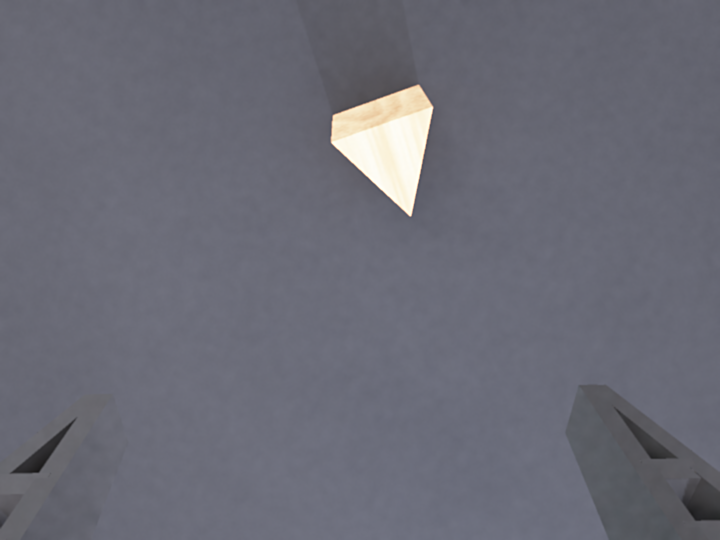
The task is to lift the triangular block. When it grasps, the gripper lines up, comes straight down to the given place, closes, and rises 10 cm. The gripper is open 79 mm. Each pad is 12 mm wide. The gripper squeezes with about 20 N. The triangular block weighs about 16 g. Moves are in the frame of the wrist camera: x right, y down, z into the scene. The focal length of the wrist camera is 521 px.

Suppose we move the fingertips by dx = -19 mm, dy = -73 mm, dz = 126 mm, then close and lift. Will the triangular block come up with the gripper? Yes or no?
No
